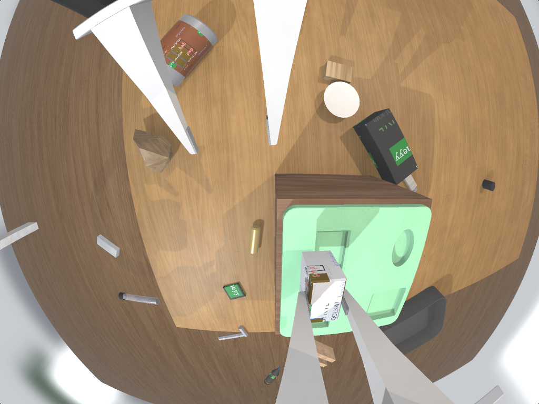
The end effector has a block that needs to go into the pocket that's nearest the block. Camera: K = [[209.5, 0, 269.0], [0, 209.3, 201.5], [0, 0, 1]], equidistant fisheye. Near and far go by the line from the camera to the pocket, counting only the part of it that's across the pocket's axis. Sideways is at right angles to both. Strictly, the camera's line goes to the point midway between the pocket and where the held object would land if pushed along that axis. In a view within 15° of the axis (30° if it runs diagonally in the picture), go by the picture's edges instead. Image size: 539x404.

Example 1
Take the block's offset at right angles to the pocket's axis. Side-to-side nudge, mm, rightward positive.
15 mm
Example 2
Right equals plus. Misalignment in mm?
-15 mm
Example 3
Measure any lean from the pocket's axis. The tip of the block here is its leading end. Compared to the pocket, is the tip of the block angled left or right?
Left.
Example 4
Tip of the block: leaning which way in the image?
Left
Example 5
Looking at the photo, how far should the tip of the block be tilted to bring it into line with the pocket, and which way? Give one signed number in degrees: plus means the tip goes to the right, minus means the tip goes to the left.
2°
